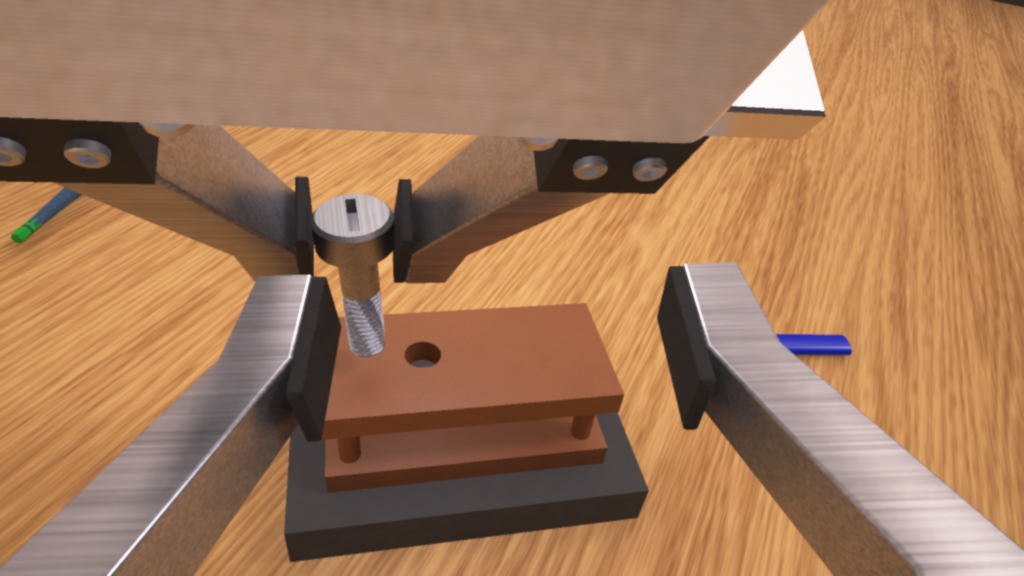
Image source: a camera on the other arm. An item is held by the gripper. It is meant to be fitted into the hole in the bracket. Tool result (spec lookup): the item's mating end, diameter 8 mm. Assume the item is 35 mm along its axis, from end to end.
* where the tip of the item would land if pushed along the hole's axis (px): (368, 364)
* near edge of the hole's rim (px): (423, 368)
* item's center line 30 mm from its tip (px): (354, 235)

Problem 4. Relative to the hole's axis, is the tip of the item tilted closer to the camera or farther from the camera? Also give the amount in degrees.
farther, 1°
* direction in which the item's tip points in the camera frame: [-0.05, 0.75, 0.66]

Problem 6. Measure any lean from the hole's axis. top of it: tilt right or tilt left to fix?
right

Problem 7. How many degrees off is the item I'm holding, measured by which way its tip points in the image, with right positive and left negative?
3°

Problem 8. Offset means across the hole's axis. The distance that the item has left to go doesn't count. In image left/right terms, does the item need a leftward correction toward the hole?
No
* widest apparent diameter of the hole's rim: 37 px
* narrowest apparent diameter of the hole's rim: 26 px
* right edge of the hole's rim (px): (441, 354)
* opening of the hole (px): (422, 354)

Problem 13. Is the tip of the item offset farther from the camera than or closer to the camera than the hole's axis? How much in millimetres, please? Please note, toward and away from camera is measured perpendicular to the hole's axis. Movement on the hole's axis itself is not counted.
closer, 2.7 mm
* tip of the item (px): (367, 344)
